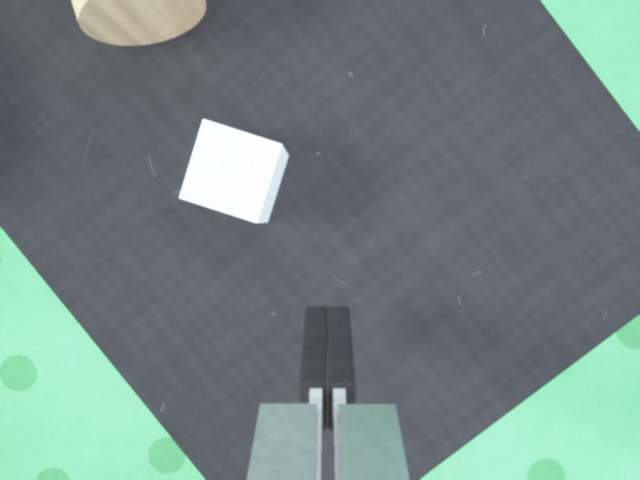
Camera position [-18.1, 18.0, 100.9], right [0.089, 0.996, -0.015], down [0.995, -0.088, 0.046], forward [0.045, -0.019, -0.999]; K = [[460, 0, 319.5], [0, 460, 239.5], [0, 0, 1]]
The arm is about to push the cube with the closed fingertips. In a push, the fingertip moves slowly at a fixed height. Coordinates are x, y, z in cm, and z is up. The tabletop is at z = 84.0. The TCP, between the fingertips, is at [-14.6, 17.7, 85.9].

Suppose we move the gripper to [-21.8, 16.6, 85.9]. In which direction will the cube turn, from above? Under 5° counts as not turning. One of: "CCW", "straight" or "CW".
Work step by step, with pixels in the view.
The push goes from [327, 325] to [271, 107].
In the view, it goes mostly up.
The center of mass is at [238, 175]. Projected to the push's height, it's at [234, 173].
The push's line passes right of the center of mass.
Pushing up, right of the center of mass, turns it counterclockwise.
Answer: CCW
